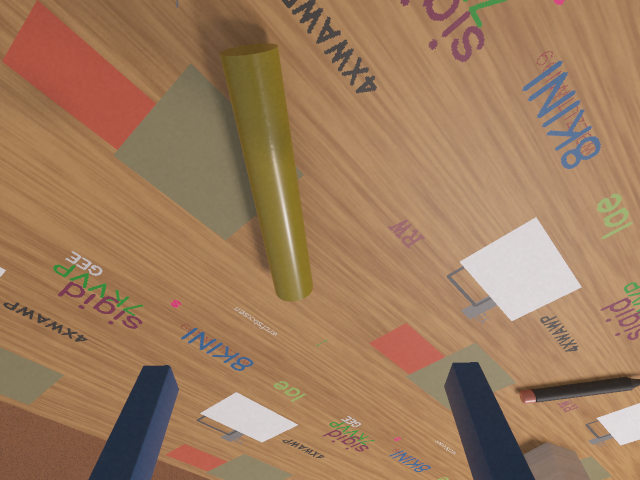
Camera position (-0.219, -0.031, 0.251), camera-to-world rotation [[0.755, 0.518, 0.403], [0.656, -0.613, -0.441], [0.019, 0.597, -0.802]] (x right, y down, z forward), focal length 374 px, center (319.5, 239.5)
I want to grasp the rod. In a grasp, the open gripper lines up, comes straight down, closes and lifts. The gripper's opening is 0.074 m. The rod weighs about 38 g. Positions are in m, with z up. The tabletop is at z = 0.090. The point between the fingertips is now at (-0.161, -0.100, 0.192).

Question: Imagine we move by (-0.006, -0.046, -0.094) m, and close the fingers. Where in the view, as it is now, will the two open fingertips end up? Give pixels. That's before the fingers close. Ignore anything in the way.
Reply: (174, 252) and (316, 252)

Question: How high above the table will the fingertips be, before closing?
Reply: 0.008 m

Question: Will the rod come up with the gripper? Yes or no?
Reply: Yes

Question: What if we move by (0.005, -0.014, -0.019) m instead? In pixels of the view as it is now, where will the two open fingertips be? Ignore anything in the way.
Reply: (187, 351) and (408, 349)

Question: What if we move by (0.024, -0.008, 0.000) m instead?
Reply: (234, 419) and (475, 416)

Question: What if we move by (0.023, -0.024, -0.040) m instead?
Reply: (225, 338) and (405, 336)

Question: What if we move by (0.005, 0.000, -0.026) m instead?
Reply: (212, 315) and (435, 313)
